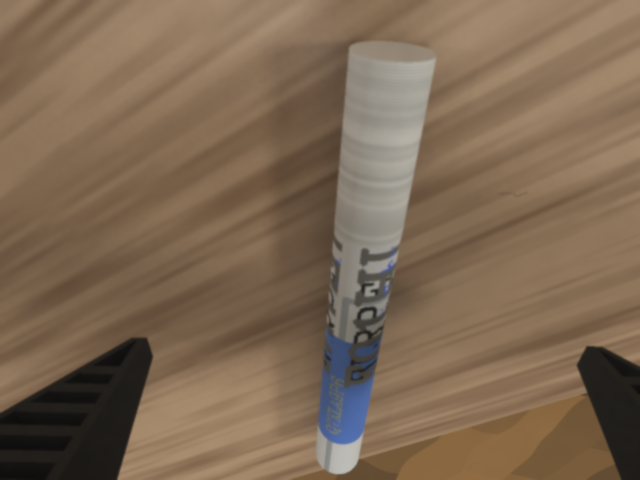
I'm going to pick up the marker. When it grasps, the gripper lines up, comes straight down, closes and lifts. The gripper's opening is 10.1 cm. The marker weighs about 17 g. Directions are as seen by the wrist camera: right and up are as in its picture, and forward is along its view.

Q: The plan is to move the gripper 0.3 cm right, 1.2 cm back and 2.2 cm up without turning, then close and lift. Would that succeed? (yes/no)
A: no

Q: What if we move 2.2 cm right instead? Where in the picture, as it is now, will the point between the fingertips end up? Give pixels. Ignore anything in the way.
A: (460, 351)

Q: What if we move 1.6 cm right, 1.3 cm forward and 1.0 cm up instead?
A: (419, 302)
